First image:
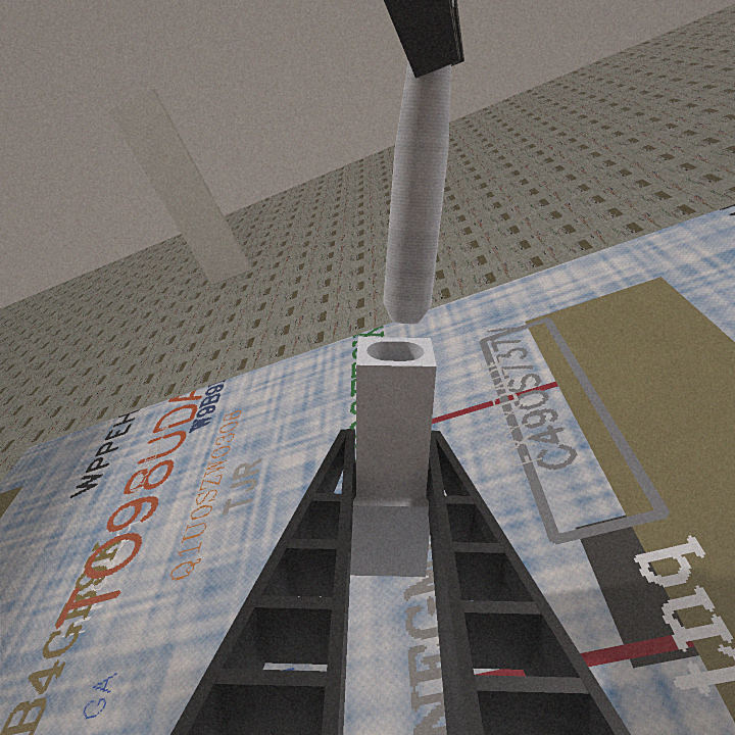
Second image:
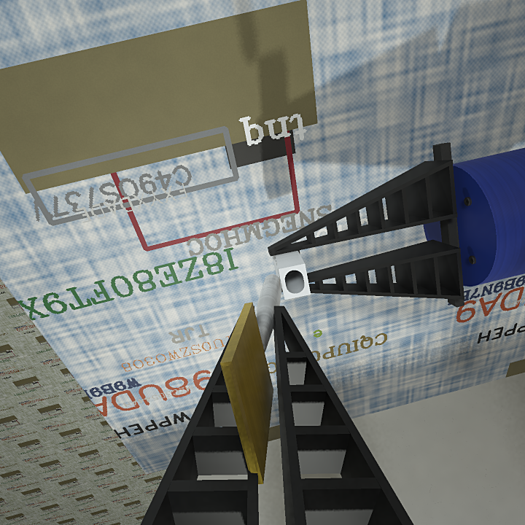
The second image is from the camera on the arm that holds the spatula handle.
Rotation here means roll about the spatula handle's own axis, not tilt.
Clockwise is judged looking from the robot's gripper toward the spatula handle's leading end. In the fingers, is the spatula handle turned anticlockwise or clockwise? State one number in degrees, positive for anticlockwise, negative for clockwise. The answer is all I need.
+13
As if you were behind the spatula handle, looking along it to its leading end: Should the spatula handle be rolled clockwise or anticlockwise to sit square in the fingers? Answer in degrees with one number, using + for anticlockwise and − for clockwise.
-13
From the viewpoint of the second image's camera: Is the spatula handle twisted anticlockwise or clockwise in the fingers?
anticlockwise
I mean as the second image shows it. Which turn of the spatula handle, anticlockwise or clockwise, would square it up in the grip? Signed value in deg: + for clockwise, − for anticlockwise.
+13
